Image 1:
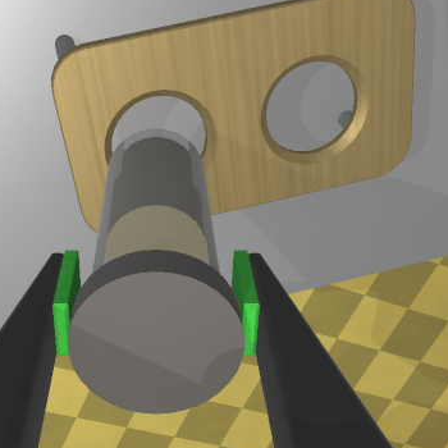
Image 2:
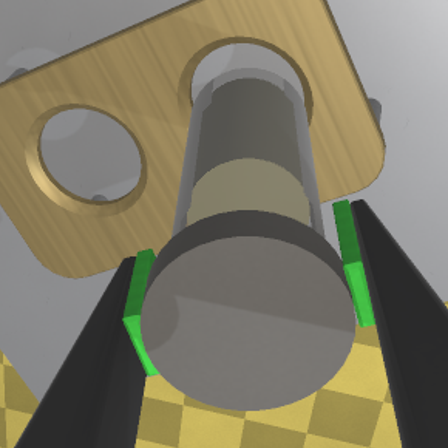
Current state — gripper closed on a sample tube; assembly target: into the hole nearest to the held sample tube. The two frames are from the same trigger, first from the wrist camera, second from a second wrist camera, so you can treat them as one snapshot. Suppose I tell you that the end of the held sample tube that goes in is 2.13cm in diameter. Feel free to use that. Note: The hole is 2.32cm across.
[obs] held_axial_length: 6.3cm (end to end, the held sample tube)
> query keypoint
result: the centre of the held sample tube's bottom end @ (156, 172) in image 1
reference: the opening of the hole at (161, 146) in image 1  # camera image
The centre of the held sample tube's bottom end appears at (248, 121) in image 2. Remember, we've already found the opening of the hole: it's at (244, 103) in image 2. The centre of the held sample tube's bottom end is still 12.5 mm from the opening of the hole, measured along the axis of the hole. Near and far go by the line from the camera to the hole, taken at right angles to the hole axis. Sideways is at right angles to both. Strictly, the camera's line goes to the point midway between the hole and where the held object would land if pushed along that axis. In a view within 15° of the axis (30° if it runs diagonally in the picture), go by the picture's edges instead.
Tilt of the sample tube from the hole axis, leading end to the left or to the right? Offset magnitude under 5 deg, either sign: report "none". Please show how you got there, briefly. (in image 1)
Leading end at (156, 172)
50 mm back along its center line: (156, 297)
If it were straight, that would be at (212, 296)
The difference has a component of 50.3 px to the left
At about 6.21 px/mm, that's 50.3 / 6.21 = 8.1 mm
Its back end leans asin(8.1 / 50) = 9° that way, so its leading end points to the right
Answer: Right
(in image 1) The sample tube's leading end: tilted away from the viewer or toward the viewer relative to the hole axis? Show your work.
Leading end at (156, 172)
50 mm back along its center line: (156, 297)
If it were straight, that would be at (212, 296)
The difference has a component of 20.2 px toward the viewer
At about 5.05 px/mm, that's 20.2 / 5.05 = 4.0 mm
Its back end leans asin(4.0 / 50) = 5° that way, so its leading end points away from the viewer
Answer: Away
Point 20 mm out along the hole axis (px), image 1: (179, 180)
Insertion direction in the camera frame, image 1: [-0.18, -0.50, 0.85]
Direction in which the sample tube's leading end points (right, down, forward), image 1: [0.00, -0.50, 0.87]
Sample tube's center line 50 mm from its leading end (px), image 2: (248, 269)
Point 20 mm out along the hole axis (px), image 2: (223, 149)
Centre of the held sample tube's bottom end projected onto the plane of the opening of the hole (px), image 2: (260, 94)
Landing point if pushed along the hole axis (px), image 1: (146, 151)
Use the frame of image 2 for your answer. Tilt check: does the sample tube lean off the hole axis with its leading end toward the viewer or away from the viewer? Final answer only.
Away
